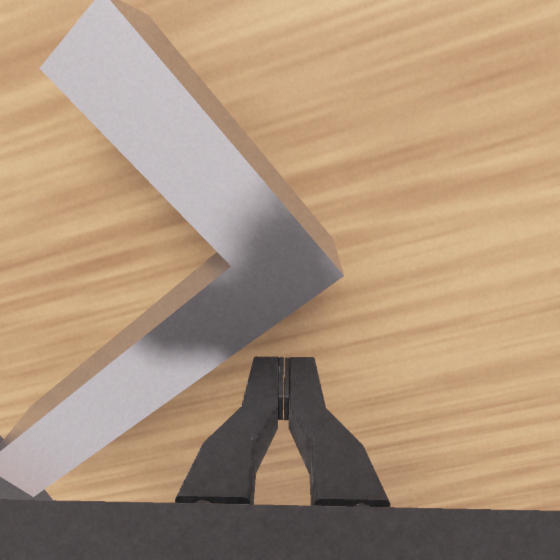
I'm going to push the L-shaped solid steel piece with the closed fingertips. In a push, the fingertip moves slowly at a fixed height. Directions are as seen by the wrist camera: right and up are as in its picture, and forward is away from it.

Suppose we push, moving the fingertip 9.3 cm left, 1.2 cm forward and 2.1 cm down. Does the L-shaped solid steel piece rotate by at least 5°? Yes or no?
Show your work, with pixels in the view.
The push goes from [284, 368] to [50, 415].
In the view, it goes mostly left.
The center of mass is at [161, 301]. Projected to the push's height, it's at [165, 295].
The push's line passes below the center of mass.
Pushing left, below the center of mass, turns it clockwise.
Answer: Yes

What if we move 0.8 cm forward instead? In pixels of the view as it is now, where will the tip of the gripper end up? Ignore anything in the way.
[284, 363]

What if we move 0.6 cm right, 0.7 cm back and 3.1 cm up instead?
[301, 283]

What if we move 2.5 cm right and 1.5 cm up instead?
[352, 327]

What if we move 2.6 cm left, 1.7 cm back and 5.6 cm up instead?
[206, 206]
